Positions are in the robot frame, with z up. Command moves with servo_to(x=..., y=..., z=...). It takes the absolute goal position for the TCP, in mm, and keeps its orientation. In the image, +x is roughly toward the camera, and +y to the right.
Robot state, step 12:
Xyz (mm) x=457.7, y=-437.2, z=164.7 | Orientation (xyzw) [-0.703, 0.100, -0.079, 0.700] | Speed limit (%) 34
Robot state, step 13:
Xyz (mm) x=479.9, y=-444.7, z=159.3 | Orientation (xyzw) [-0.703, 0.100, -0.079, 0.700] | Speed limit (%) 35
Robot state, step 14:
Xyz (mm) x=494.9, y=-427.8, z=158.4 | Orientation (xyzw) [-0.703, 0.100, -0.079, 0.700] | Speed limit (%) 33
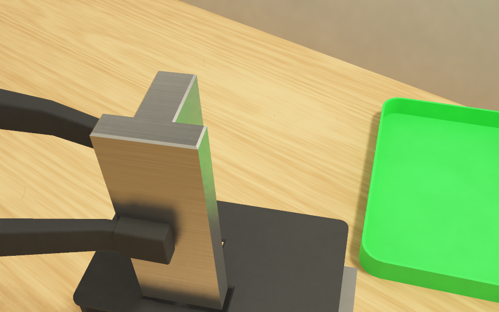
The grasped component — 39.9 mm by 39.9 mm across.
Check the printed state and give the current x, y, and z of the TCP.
x=494.9, y=-427.8, z=158.4
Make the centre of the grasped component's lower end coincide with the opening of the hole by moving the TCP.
servo_to(x=492.4, y=-427.3, z=154.3)
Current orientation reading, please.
[-0.703, 0.100, -0.079, 0.700]
